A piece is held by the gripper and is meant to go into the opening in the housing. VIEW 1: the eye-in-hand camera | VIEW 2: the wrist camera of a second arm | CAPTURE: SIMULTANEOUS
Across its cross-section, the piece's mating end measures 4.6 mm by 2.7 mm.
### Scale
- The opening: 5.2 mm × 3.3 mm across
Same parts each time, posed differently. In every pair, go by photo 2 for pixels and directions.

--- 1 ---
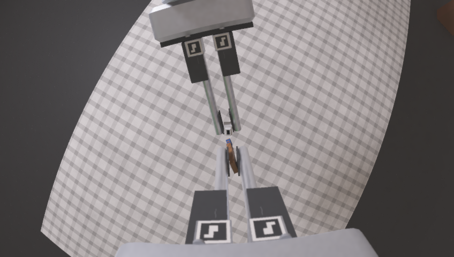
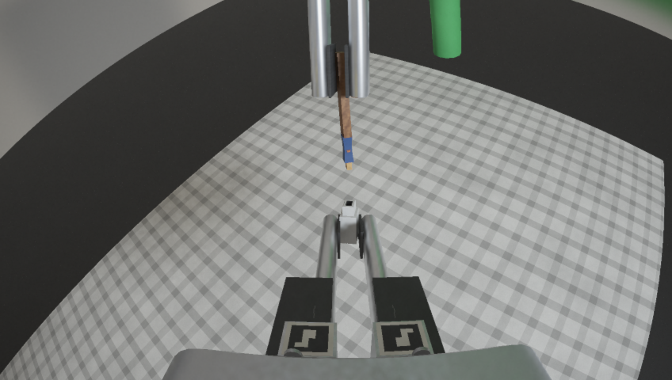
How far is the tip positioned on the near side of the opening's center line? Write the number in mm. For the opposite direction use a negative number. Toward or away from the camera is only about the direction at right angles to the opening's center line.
-1.9

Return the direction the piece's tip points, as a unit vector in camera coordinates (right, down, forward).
[0.08, 0.90, 0.44]

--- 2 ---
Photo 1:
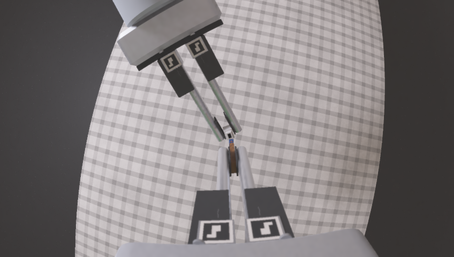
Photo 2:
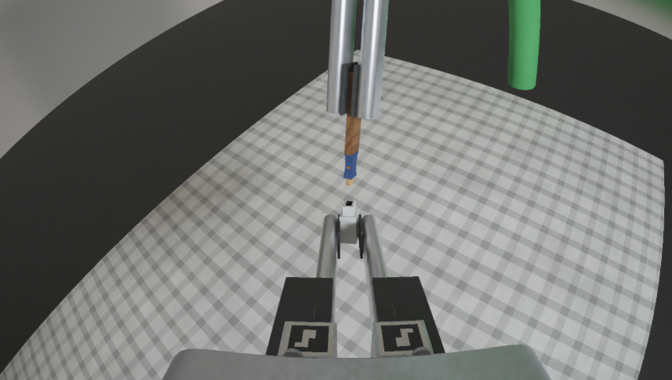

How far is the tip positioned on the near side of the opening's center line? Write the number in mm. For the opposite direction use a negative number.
-2.0

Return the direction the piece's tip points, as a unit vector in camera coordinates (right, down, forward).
[-0.06, 0.90, 0.44]

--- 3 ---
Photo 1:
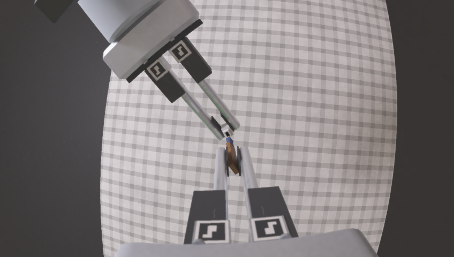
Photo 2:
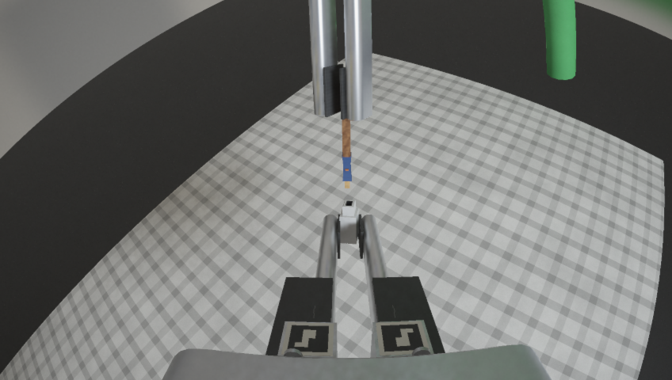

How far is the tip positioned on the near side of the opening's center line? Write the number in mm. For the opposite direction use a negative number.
-1.8

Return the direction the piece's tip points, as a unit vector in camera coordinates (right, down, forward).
[0.02, 0.92, 0.39]
